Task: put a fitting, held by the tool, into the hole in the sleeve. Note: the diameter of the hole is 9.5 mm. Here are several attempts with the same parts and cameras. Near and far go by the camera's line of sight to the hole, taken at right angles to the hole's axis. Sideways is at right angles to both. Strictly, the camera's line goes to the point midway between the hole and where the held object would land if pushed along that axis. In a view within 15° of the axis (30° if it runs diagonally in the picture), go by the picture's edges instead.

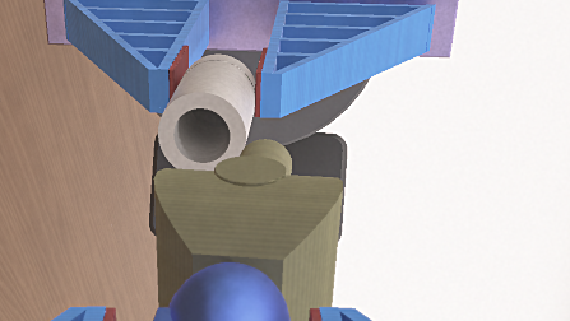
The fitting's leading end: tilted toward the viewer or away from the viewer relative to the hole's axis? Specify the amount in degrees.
0.3° toward
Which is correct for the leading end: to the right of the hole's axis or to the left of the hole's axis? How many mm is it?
11.0 mm right
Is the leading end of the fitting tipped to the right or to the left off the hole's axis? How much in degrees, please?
0.6° right

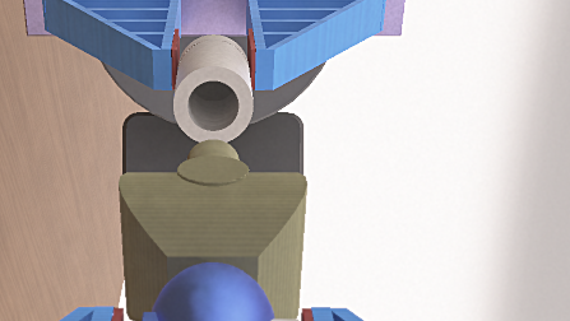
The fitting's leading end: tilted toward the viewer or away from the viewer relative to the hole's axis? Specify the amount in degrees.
0.0°
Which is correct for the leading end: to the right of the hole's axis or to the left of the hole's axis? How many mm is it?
0.0 mm
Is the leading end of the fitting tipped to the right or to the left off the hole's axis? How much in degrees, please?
0.0°

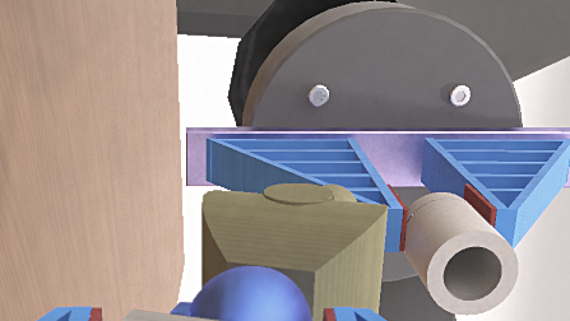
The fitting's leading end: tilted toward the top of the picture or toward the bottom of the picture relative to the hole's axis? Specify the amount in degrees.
0.4° up
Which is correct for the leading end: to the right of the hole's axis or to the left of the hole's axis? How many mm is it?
23.7 mm left
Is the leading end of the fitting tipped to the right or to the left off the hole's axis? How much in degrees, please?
18.3° right

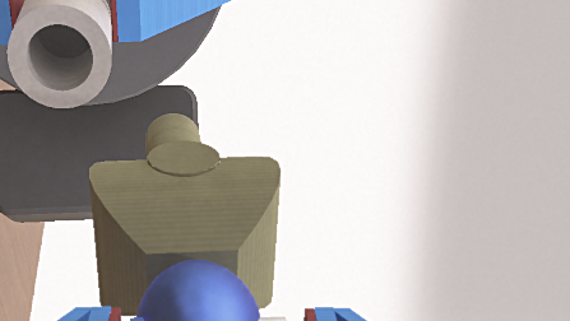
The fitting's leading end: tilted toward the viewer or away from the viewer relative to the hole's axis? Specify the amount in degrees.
5.1° toward
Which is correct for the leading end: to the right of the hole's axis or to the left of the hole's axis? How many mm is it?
16.4 mm right
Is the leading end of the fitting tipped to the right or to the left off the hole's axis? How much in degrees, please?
0.1° right

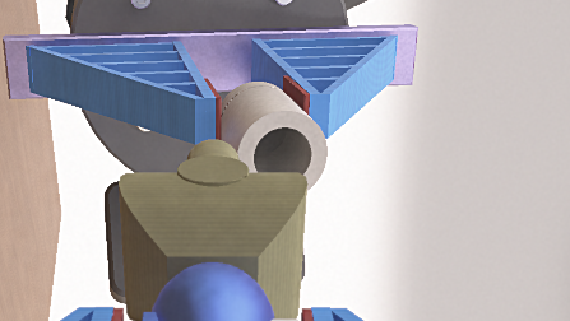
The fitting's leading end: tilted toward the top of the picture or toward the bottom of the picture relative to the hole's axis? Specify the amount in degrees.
5.2° up
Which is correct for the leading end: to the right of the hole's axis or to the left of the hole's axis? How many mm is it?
11.7 mm left
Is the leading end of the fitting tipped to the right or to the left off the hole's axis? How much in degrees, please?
8.2° right

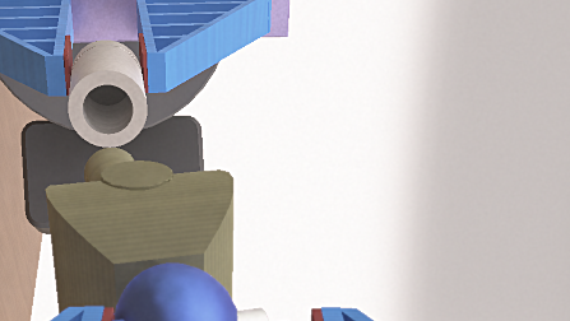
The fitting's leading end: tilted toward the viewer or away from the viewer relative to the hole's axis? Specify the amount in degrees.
0.7° away
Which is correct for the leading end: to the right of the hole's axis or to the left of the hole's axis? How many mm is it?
0.1 mm right
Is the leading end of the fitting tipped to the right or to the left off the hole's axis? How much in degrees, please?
7.8° left

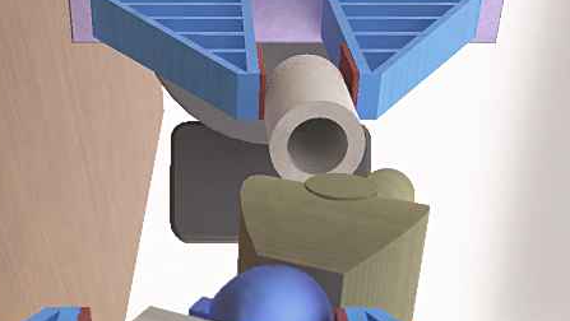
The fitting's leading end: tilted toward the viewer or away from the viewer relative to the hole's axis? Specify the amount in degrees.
15.3° away
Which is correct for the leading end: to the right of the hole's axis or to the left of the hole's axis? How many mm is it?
7.9 mm right
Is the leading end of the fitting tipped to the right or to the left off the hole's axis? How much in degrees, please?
21.9° right
